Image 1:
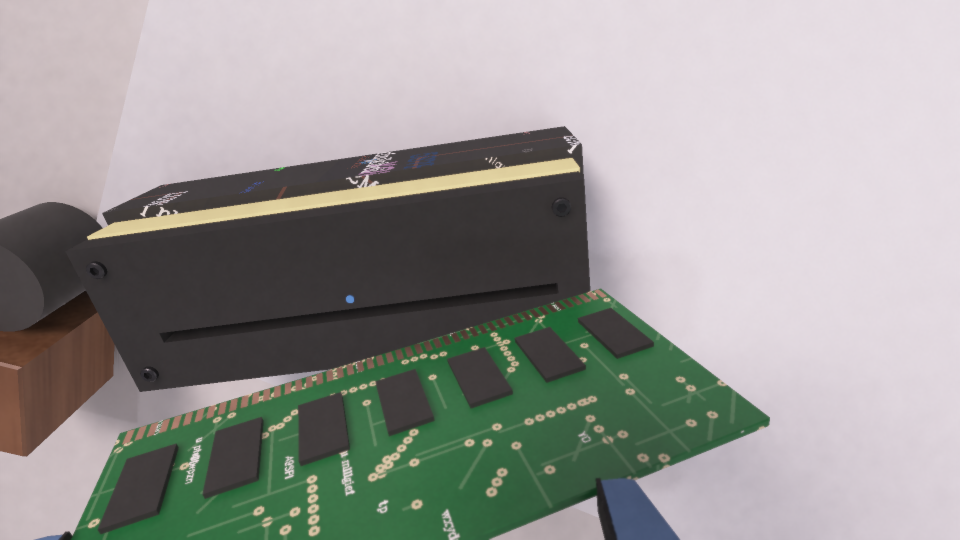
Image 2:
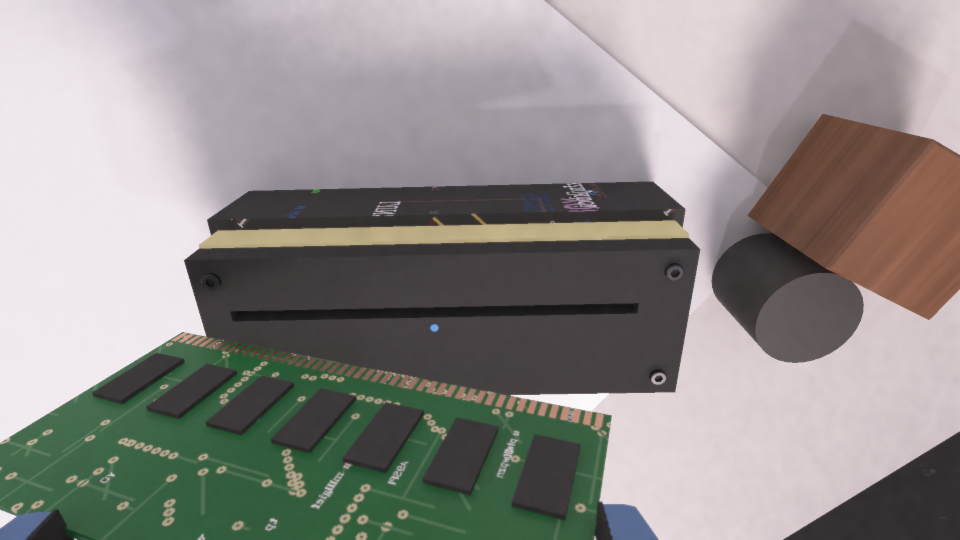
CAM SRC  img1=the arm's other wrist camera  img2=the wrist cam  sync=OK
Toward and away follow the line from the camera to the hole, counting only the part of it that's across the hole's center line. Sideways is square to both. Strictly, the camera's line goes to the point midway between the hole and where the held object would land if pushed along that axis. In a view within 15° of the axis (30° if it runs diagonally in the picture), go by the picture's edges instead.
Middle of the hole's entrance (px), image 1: (354, 313)
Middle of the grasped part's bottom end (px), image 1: (387, 355)
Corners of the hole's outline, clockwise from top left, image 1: (164, 332), (551, 283), (552, 294), (169, 342)
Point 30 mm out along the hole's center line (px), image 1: (320, 391)
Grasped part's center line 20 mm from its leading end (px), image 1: (405, 416)
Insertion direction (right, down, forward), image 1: [0.00, -0.42, 0.91]
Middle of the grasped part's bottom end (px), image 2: (367, 370)
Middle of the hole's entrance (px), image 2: (433, 312)
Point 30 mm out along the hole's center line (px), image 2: (420, 389)
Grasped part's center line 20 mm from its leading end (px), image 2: (309, 434)
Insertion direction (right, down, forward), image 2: [0.00, -0.42, 0.91]
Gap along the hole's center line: 22.0 mm
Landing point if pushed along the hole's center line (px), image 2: (384, 317)
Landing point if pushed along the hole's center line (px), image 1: (401, 304)
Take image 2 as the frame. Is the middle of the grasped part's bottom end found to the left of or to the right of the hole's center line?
Left
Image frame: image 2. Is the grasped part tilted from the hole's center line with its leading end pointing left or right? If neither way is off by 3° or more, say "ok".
Right
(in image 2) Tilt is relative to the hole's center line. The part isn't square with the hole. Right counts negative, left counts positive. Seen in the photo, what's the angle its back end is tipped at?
18°
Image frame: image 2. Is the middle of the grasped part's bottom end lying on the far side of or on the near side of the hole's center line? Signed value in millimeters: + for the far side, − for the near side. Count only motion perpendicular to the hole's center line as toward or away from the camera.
+4.5
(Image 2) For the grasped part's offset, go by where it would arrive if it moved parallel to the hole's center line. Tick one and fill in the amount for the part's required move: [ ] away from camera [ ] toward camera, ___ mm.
Toward camera, 4.5 mm
